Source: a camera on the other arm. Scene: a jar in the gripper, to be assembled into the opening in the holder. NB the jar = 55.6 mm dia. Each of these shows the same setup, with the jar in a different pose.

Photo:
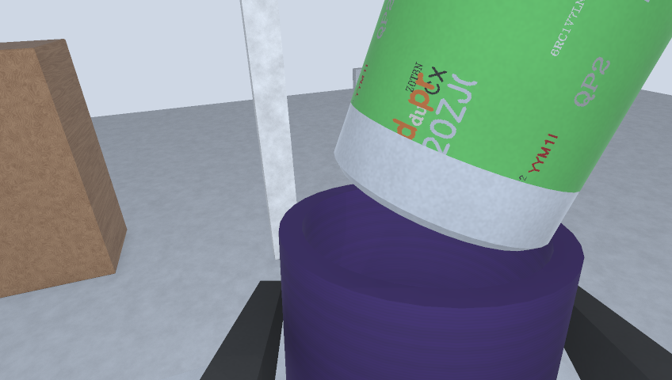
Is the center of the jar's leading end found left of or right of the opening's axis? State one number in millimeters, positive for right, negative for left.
3.2

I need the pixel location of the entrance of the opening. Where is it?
(420, 222)

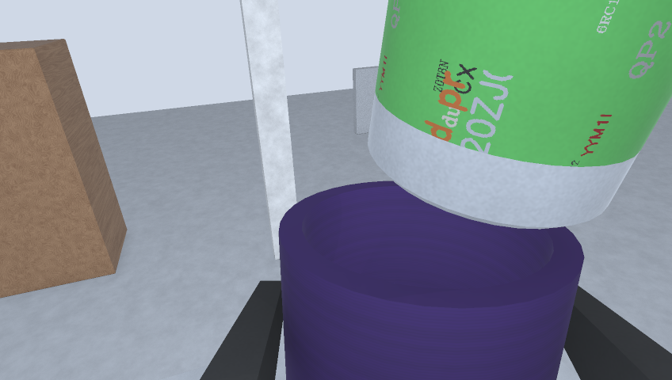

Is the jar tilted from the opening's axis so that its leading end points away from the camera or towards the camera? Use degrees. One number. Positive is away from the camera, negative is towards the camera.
12.2

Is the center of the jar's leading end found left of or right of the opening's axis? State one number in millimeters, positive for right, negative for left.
13.1

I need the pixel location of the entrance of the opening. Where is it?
(420, 222)

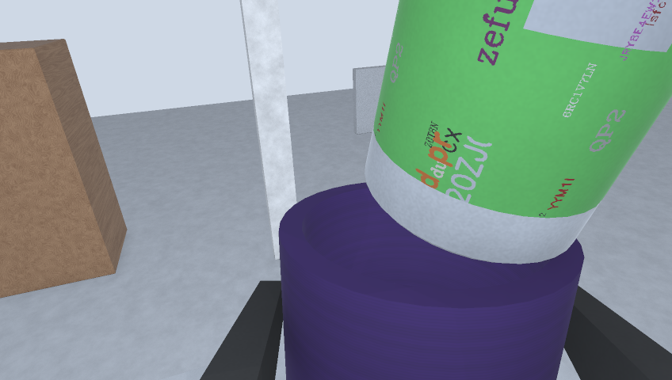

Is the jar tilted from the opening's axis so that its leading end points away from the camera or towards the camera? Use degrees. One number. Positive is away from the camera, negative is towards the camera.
14.6

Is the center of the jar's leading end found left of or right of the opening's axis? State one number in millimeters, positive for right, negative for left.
10.8

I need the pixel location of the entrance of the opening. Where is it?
(420, 222)

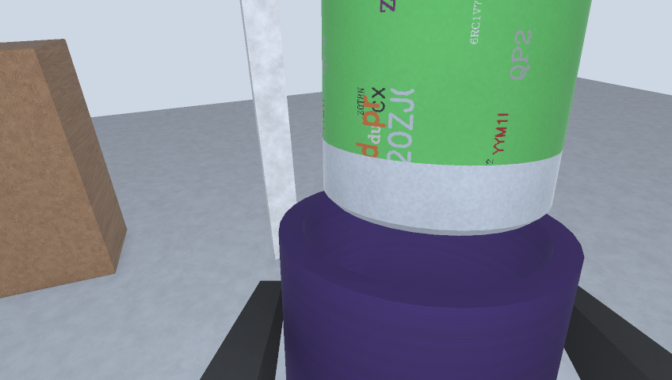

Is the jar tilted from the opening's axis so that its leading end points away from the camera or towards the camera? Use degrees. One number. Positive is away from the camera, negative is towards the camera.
0.0

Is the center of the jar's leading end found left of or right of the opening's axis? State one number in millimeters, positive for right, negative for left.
1.9

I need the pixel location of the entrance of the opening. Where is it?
(420, 222)

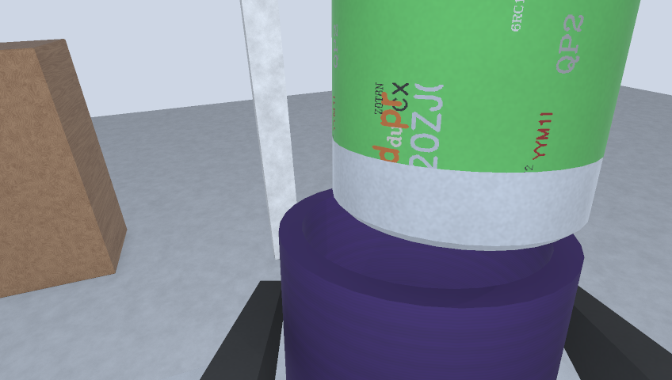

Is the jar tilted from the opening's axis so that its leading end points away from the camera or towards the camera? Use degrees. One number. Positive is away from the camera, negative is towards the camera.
0.8

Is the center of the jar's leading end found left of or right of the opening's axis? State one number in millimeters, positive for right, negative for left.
6.8

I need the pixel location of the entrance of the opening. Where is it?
(420, 222)

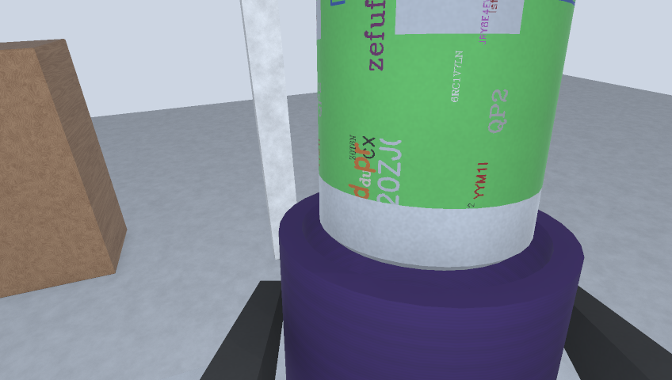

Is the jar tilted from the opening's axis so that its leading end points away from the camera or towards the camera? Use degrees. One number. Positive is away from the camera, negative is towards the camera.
0.0

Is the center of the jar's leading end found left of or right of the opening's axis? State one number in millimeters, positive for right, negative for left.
0.0

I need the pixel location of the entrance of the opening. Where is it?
(420, 222)

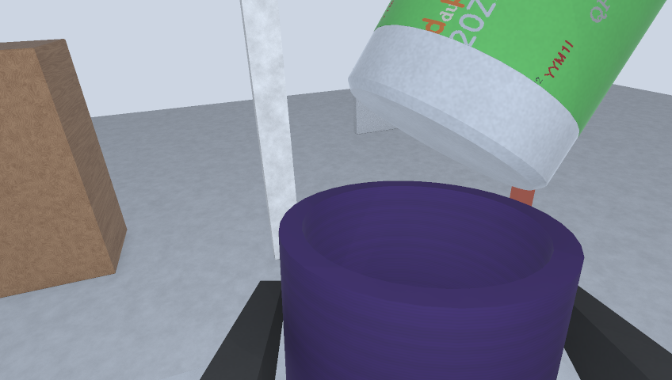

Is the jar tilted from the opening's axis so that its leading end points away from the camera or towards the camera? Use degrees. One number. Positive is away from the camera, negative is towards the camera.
-18.1

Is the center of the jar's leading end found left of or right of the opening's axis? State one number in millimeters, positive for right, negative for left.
2.5

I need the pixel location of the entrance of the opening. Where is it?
(420, 222)

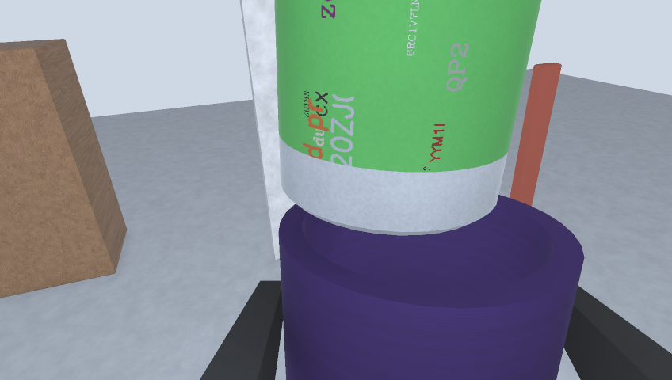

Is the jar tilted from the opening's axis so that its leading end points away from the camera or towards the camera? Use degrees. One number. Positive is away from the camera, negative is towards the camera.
5.1

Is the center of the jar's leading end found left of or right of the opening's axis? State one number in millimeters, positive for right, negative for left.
-9.8

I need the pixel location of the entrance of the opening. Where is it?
(420, 222)
